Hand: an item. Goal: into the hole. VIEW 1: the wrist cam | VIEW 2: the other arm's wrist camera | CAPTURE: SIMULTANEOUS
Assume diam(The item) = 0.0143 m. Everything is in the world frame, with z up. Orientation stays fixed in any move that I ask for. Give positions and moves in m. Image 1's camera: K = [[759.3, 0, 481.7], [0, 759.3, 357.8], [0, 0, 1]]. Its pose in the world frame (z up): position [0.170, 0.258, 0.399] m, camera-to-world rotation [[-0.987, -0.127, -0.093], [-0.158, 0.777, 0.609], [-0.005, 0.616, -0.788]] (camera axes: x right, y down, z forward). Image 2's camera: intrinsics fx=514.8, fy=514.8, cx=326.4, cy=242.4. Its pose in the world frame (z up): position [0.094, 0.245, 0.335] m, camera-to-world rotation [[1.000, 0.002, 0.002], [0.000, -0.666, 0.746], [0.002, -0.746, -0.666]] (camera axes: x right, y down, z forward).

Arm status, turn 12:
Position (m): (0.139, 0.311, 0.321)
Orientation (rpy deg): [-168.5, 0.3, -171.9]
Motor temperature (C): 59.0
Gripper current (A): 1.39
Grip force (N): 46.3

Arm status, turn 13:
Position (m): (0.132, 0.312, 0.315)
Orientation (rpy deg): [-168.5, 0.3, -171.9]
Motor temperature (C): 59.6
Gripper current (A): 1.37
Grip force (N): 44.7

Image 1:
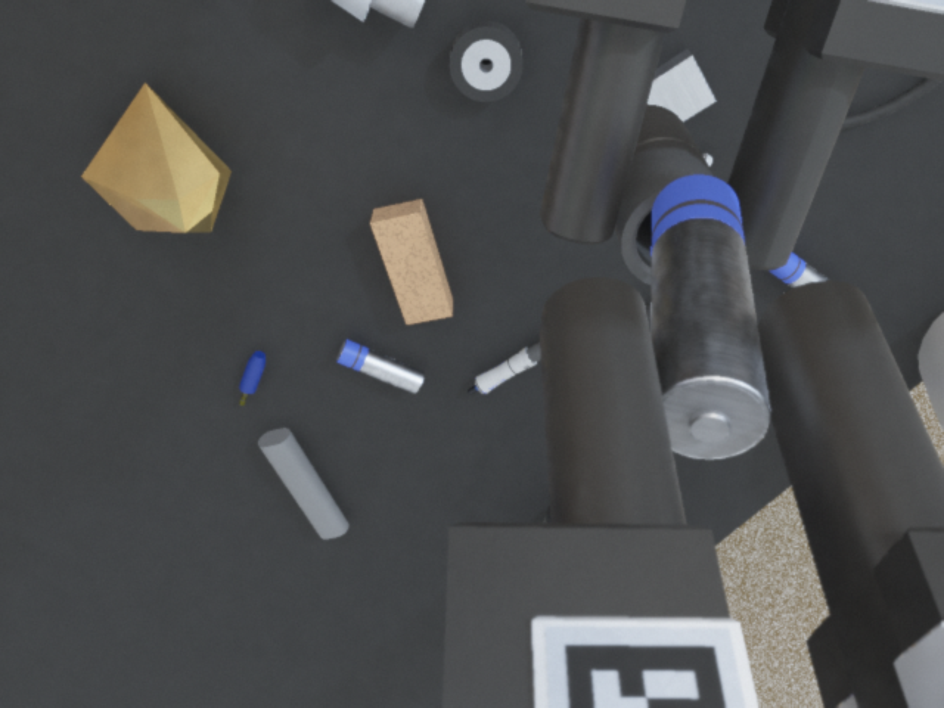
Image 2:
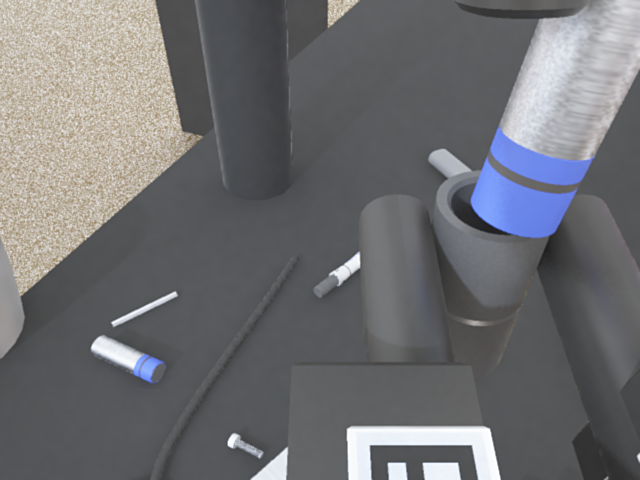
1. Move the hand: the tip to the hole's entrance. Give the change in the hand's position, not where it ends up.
(0.000, 0.007, -0.003)
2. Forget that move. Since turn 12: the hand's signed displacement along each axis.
(-0.007, 0.001, -0.006)
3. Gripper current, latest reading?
1.37 A
